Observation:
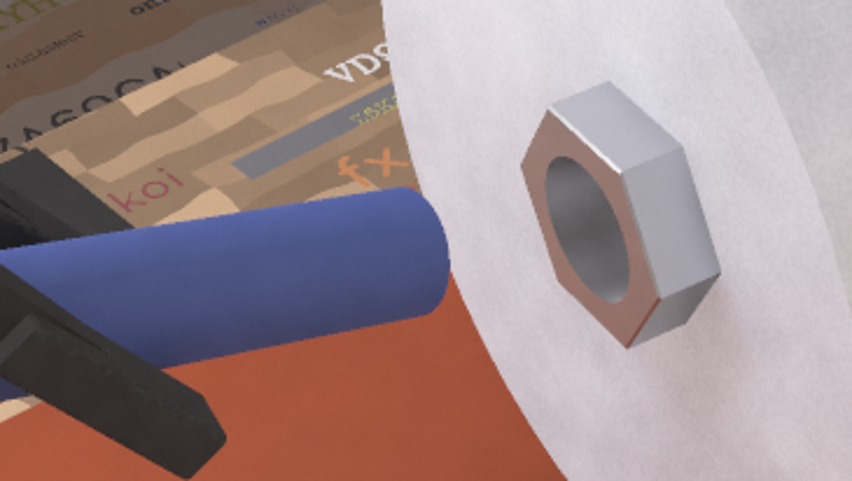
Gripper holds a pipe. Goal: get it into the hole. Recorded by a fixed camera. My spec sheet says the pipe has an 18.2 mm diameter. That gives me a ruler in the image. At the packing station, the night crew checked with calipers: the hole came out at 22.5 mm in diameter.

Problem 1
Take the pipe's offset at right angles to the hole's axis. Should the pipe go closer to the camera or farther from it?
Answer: Farther
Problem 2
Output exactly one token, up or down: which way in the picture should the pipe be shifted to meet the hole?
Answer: down
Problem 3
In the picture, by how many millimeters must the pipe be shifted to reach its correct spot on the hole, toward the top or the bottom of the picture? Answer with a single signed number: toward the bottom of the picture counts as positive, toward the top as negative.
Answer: +6.8 mm
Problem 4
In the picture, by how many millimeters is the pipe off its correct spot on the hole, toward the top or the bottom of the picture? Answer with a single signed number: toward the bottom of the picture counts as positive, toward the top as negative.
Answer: -6.8 mm
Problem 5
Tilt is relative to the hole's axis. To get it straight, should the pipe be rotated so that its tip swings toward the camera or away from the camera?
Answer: Toward the camera
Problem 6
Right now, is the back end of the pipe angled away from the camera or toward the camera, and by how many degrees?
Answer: Toward the camera, 17 degrees
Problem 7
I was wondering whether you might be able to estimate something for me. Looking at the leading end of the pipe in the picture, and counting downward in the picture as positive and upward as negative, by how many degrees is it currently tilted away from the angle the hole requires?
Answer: +10°
